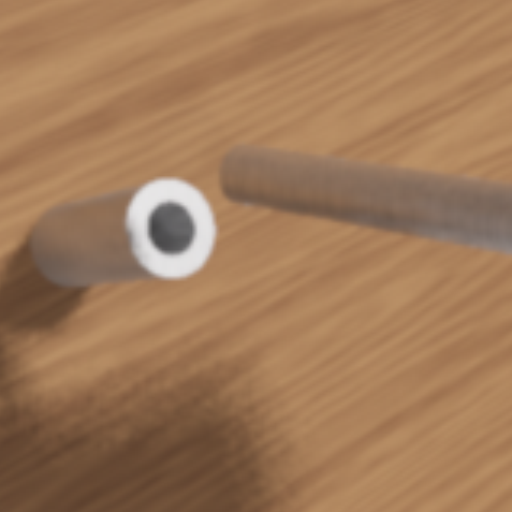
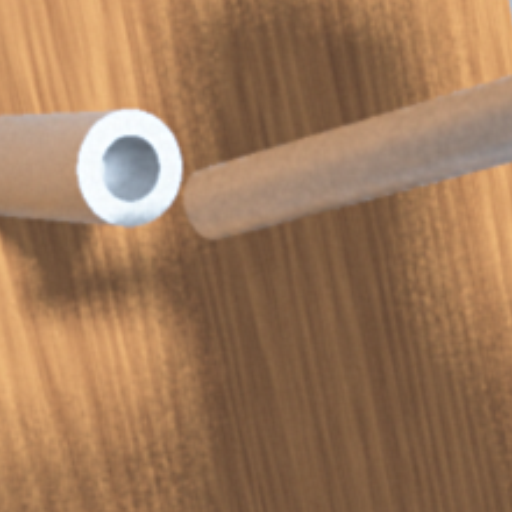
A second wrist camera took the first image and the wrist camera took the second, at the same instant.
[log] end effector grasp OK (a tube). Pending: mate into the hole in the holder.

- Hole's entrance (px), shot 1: (171, 228)
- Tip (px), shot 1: (239, 173)
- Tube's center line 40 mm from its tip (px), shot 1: (476, 213)
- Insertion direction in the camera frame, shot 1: [-0.57, 0.00, 0.82]
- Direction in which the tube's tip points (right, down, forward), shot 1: [-0.76, -0.20, 0.61]
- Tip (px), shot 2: (209, 204)
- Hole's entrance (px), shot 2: (130, 168)
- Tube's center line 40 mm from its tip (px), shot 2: (491, 124)
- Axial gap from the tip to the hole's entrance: 30.4 mm
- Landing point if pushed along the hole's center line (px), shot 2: (90, 197)
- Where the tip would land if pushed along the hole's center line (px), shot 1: (142, 195)
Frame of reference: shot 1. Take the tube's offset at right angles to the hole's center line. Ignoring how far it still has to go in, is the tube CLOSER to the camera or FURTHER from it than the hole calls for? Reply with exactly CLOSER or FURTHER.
CLOSER
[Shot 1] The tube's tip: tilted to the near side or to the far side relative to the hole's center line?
Near side
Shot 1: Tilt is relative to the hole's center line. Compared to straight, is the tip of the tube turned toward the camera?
Yes
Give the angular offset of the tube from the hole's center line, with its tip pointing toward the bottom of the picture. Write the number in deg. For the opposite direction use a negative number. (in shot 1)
-15
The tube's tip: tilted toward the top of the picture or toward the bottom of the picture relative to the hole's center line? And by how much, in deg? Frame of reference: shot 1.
Up, 15°
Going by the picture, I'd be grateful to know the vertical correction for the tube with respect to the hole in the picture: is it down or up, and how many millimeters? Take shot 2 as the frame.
Up, 4.2 mm
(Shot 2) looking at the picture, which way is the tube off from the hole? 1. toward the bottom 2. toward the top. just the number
1
